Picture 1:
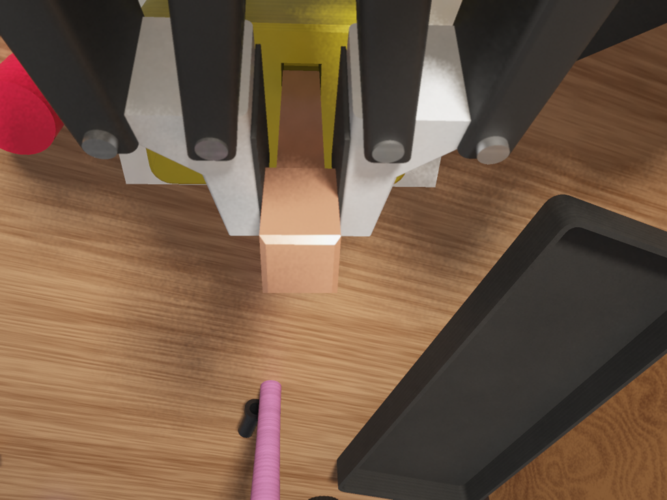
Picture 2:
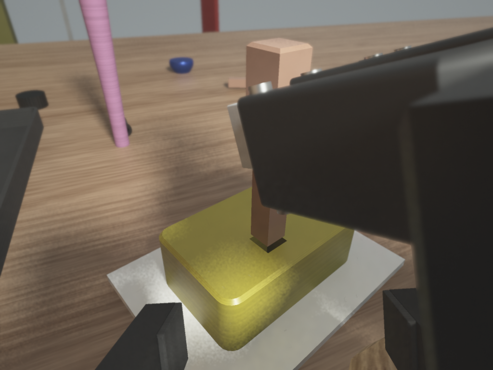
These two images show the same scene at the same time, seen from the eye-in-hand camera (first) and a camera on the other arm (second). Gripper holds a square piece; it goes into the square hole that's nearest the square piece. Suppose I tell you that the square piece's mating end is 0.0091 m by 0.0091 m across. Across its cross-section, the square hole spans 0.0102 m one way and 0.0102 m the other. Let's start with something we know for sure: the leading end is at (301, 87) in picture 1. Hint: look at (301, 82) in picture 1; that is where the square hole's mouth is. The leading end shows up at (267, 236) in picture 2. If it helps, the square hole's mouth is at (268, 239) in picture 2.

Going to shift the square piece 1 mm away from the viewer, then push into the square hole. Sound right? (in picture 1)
No. That move goes the wrong way. Shift the square piece 1 mm toward the viewer. Then slide it straight in.
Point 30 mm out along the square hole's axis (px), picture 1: (301, 141)
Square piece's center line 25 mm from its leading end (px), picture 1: (300, 135)
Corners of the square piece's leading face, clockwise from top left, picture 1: (285, 71), (317, 72), (316, 102), (285, 101)
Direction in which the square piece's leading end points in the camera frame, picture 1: [-0.04, -0.65, 0.76]
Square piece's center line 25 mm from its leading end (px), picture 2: (271, 180)
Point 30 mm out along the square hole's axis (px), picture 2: (272, 172)
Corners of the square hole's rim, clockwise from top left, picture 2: (249, 238), (268, 227), (287, 240), (268, 253)
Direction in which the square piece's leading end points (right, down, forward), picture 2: [-0.01, 0.84, 0.55]
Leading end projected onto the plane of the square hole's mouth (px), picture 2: (267, 239)
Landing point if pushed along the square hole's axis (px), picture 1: (301, 84)
